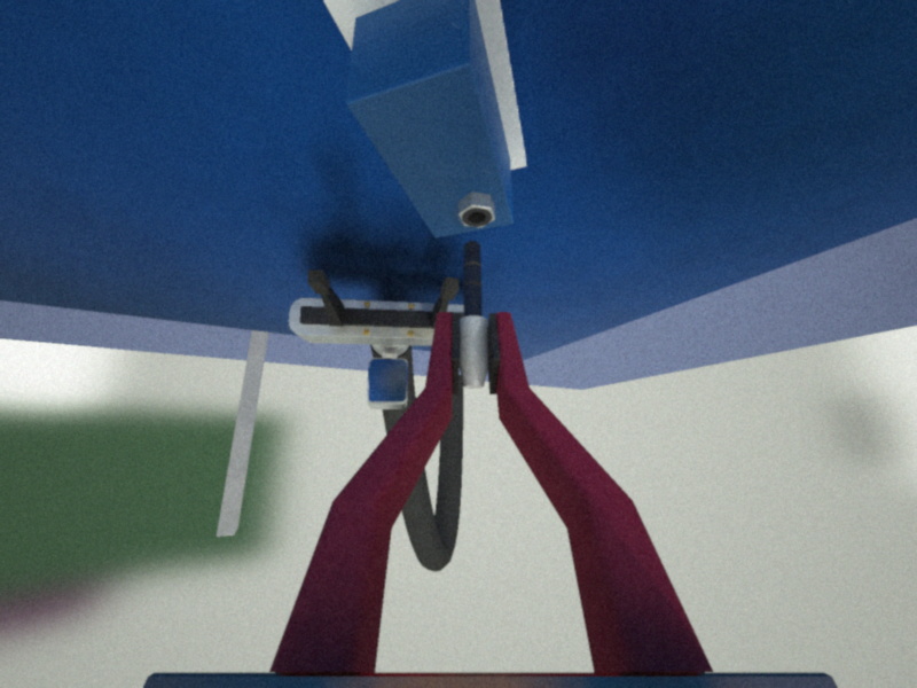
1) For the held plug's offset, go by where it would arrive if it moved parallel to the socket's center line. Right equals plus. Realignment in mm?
1.9 mm

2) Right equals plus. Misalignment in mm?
-1.9 mm
